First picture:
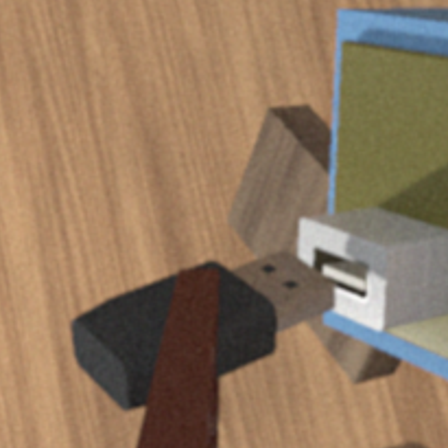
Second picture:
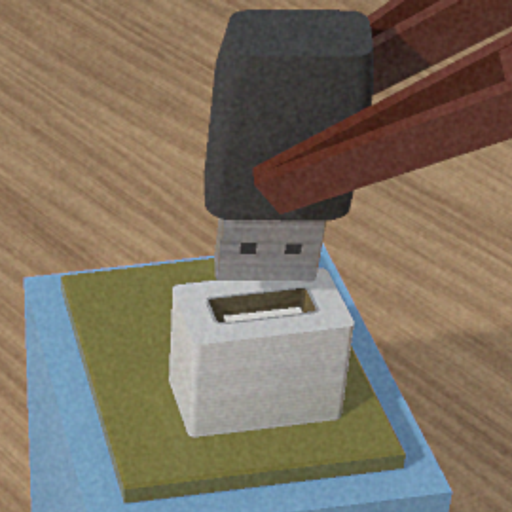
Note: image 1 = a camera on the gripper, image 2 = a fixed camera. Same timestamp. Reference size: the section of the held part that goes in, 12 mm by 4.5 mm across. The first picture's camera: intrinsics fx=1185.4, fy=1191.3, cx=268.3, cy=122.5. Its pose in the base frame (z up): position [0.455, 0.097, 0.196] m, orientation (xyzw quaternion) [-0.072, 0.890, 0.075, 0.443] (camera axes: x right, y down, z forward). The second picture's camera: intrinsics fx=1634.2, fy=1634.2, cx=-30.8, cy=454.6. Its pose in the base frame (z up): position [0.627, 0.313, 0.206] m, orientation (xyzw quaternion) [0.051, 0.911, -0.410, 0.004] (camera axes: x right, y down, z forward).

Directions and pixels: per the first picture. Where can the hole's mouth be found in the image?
(339, 272)

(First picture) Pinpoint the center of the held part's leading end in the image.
(310, 277)

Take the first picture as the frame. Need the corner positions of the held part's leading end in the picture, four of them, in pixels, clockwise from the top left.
(285, 247), (337, 281), (336, 308), (285, 273)

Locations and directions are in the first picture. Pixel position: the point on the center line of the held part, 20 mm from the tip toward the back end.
(196, 324)

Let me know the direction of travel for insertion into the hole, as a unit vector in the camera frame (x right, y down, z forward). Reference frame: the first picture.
[0.80, -0.07, 0.60]

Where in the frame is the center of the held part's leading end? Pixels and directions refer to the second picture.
(264, 268)

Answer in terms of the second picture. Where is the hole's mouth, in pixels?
(261, 305)

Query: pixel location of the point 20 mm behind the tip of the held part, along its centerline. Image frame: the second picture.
(283, 143)

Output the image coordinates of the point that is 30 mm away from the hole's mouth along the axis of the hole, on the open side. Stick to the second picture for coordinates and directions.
(280, 88)

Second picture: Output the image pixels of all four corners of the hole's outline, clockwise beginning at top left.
(207, 299), (305, 287), (317, 311), (217, 323)

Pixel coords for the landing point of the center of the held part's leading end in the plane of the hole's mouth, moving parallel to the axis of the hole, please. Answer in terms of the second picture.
(261, 305)

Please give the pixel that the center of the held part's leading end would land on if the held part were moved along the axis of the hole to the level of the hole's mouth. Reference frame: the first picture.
(339, 272)

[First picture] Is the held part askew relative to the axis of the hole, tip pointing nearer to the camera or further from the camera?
nearer

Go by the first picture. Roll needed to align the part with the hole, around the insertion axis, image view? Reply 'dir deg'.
ccw 11

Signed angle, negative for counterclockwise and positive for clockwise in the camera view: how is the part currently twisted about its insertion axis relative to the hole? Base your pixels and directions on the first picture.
11°

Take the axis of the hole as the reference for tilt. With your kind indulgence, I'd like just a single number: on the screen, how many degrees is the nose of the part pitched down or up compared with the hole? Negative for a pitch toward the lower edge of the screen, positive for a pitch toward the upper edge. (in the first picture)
+10°

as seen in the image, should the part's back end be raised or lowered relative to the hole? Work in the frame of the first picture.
it should be raised.
